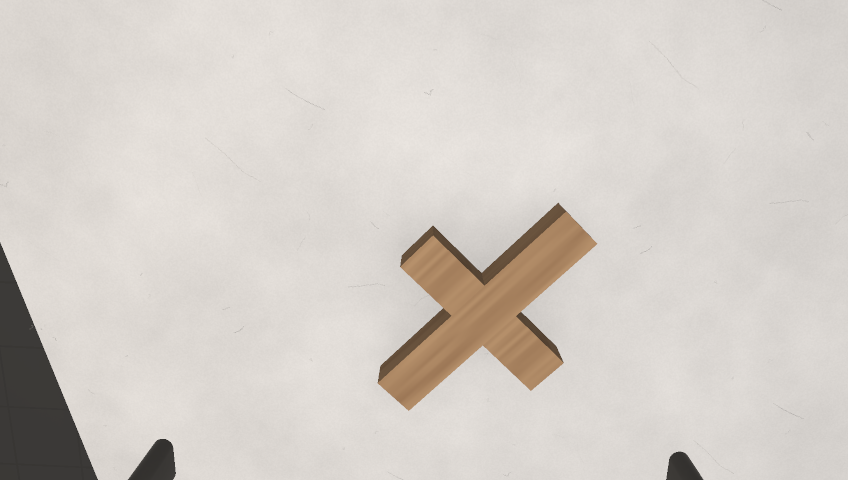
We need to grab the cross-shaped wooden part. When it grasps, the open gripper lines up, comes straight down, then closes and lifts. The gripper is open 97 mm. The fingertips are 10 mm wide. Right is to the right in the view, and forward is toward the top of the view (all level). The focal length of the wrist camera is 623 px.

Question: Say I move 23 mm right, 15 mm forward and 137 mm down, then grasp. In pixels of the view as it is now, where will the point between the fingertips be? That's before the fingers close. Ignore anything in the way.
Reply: (482, 221)

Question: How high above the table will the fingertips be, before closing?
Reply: 3 mm

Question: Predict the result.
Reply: It slips out as the fingers close.

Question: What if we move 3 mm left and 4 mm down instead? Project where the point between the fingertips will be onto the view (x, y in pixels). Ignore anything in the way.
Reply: (406, 451)

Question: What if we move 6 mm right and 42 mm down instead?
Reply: (445, 364)
